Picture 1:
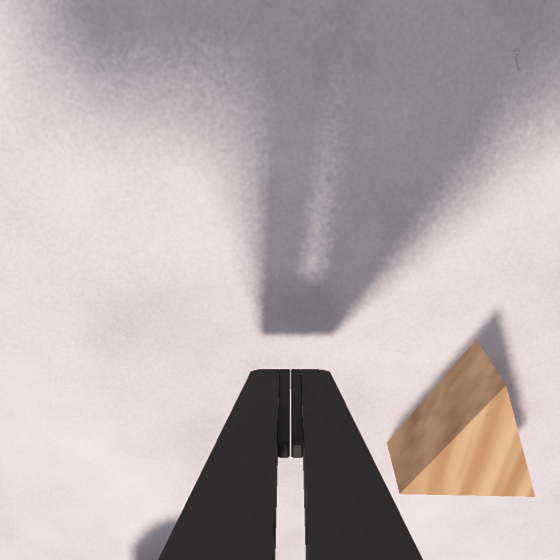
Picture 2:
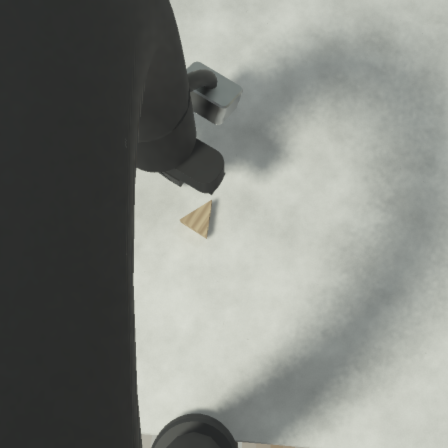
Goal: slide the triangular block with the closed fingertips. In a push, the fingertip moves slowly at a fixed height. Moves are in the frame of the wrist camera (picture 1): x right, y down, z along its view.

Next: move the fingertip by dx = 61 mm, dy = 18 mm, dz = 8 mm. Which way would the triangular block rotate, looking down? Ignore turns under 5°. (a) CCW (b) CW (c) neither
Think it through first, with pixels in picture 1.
The push goes from [290, 375] to [531, 437].
In picture 1, it goes mostly right.
The center of mass is at [466, 436]. Projected to the push's height, it's at [468, 441].
The push's line passes above the center of mass.
Pushing right, above the center of mass, turns it clockwise.
Answer: b

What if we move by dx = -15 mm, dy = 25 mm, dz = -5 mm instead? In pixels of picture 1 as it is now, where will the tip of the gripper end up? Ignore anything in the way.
[221, 493]

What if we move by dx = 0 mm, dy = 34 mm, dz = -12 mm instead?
[291, 556]

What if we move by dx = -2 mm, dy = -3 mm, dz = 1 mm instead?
[282, 361]
